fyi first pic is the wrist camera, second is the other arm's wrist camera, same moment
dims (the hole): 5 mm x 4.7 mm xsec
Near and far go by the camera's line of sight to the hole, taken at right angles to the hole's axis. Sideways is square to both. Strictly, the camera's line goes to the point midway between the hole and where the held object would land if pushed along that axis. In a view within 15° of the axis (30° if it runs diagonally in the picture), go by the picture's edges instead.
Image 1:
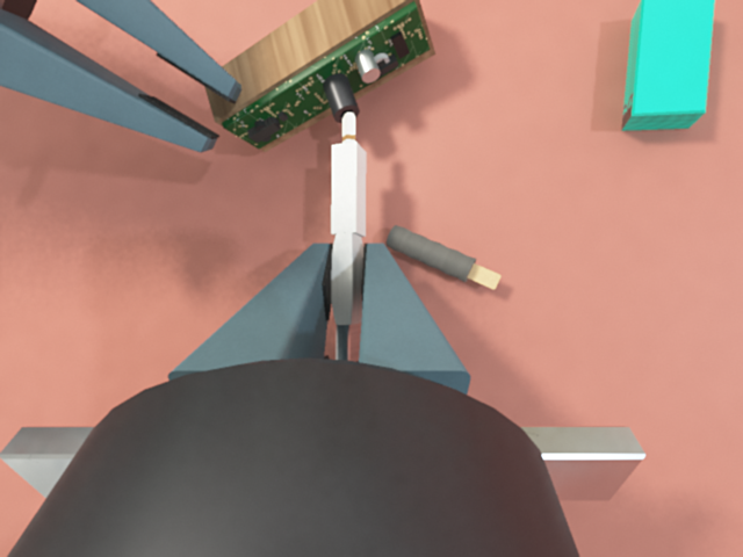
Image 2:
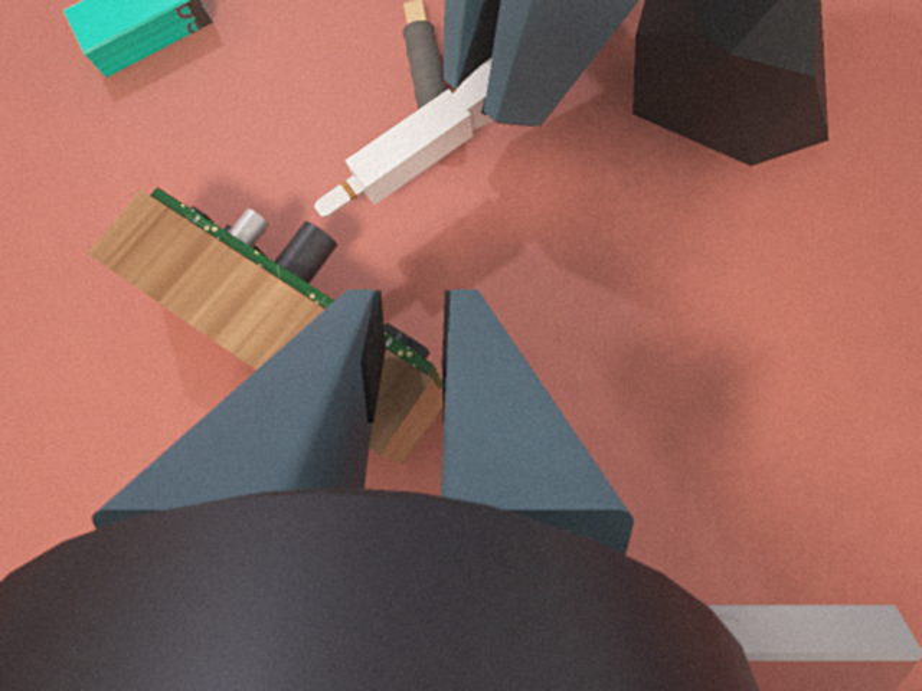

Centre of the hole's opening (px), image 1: [346, 114]
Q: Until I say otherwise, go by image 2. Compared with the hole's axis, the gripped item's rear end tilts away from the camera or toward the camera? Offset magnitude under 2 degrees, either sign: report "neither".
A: Toward
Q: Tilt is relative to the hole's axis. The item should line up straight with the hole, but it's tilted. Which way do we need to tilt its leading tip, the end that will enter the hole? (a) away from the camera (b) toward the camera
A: b
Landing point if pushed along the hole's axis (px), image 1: [346, 106]
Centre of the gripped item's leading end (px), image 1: [349, 114]
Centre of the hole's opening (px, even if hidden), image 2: [321, 233]
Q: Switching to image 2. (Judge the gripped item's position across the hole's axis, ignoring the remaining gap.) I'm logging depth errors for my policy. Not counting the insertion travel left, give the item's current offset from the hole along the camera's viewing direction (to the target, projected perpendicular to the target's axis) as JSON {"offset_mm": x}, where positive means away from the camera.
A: {"offset_mm": -2.5}
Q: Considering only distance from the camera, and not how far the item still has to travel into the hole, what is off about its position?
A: It is too close to the camera
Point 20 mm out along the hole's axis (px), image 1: [365, 165]
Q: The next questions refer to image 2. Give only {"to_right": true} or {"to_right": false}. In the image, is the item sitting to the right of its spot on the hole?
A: {"to_right": false}
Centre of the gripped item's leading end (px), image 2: [318, 212]
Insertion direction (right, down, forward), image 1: [-0.32, -0.93, 0.17]
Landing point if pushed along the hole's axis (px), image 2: [310, 222]
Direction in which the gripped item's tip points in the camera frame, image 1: [0.00, -1.00, 0.07]
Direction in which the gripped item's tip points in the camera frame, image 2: [-0.80, 0.59, -0.09]
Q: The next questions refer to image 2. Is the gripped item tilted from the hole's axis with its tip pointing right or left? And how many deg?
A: Left, 17.4 degrees
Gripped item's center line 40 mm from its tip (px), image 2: [457, 115]
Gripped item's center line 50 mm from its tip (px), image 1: [348, 263]
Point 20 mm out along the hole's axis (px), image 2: [370, 168]
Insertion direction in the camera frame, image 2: [-0.55, 0.82, -0.17]
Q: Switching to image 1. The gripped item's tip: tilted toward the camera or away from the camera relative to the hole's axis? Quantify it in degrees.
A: Toward, 4.1 degrees
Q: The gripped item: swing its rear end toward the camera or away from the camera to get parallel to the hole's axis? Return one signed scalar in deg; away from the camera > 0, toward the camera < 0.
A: -4.1
